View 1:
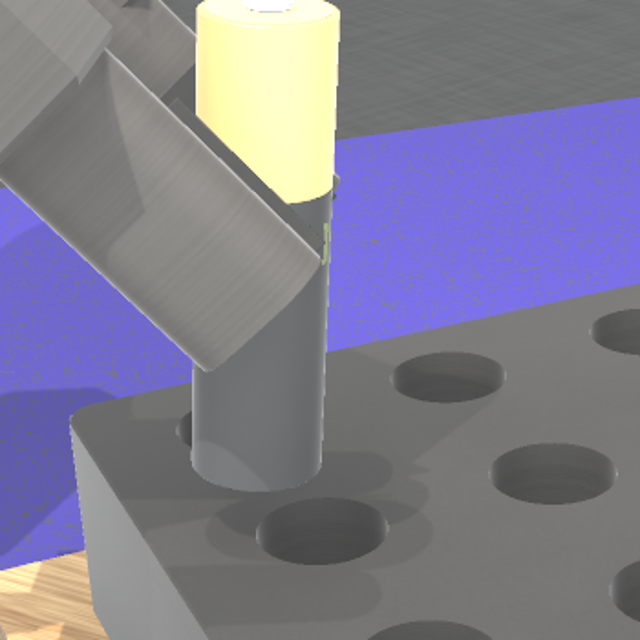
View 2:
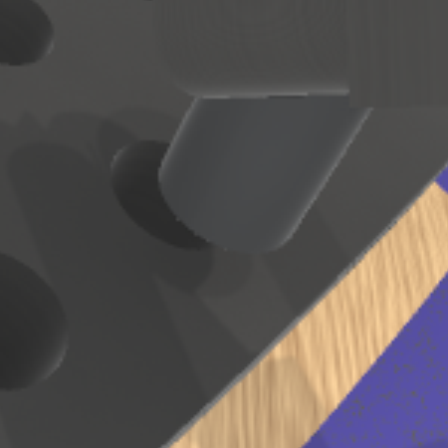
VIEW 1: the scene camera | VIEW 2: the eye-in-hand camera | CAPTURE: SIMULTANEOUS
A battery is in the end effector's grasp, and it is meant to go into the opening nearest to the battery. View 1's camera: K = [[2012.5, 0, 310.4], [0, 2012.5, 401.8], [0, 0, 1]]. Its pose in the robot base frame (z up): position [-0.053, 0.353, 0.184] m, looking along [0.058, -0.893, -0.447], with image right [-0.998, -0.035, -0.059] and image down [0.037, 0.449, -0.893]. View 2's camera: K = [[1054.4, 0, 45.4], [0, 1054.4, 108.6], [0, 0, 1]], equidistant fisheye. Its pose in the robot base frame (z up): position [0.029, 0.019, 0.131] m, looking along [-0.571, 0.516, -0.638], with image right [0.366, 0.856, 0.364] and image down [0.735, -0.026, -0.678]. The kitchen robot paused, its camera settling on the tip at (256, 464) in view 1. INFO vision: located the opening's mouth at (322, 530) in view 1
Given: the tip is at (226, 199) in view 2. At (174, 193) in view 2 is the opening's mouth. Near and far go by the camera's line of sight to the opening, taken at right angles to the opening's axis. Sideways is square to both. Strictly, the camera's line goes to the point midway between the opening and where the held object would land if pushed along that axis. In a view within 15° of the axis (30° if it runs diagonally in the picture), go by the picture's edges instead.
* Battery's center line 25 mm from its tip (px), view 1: (260, 299)
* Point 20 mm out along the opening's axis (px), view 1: (313, 404)
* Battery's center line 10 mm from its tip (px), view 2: (260, 140)
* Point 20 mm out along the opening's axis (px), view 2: (246, 90)
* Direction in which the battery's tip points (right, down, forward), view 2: [-0.30, 0.74, 0.60]
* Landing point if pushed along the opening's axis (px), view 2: (190, 247)
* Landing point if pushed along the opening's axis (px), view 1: (261, 524)
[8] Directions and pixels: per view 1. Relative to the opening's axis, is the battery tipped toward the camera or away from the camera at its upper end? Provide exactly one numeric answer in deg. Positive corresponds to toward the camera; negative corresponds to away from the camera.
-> -2
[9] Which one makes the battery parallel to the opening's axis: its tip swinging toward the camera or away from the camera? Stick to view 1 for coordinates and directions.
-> Away
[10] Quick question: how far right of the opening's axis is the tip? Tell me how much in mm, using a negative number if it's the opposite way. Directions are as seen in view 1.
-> -8.6
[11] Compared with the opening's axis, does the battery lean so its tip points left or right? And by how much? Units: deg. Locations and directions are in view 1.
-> Left, 5°
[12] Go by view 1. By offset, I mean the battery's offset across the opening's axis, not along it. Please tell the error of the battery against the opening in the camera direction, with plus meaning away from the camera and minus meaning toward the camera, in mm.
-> +2.9 mm
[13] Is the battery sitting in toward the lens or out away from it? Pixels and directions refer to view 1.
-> out
